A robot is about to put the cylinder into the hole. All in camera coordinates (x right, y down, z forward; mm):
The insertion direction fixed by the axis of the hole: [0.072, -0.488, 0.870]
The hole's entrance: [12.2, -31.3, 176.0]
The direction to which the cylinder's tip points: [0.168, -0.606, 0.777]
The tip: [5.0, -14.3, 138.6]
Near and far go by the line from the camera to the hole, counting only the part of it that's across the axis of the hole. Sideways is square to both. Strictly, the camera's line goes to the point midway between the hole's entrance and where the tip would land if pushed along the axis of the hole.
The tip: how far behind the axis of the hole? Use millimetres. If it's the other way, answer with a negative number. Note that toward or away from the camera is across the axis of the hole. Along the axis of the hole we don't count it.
-3
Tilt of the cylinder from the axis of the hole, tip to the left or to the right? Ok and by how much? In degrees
Right, 5°
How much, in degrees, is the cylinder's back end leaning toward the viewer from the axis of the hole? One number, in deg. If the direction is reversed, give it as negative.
-9
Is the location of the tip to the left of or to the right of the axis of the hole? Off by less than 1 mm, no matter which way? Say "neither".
Left
